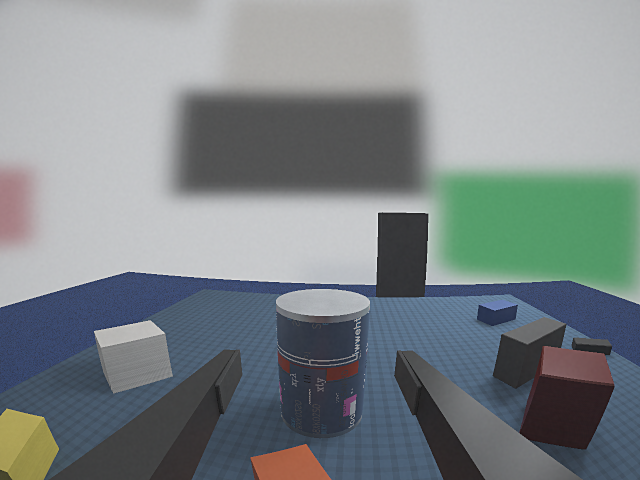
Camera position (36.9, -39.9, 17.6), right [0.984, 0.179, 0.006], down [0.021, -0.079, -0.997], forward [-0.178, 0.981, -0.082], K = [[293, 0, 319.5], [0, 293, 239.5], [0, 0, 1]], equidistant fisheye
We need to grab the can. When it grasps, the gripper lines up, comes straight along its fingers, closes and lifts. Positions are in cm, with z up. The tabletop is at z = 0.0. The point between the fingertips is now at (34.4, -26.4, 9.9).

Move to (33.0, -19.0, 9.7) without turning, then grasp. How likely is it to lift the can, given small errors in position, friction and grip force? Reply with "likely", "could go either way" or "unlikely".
could go either way

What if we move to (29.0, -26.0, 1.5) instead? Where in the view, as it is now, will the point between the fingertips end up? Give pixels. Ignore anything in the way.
(243, 450)

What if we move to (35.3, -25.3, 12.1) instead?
(338, 321)

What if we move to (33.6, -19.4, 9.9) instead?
(325, 320)

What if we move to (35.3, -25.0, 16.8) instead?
(342, 232)

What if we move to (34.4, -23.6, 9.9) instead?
(326, 344)

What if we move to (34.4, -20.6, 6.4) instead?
(332, 370)

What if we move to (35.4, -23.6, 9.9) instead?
(343, 345)

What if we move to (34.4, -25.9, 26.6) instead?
(322, 50)
